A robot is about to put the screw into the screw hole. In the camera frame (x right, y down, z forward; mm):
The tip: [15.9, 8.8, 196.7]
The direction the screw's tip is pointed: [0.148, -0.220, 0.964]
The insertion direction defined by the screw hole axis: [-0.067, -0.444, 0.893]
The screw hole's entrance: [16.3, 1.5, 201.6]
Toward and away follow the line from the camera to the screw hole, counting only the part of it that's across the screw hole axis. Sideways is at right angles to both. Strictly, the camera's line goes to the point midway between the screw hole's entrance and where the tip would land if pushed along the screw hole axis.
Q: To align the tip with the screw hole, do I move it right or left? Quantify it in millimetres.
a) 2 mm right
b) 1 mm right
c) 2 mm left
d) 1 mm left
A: a

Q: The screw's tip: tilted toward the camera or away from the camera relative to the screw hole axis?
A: away

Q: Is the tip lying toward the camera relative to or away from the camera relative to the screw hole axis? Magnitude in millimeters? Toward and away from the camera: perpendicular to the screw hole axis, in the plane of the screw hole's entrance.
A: away, 4 mm

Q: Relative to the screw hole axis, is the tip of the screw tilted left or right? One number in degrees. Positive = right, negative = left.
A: 8
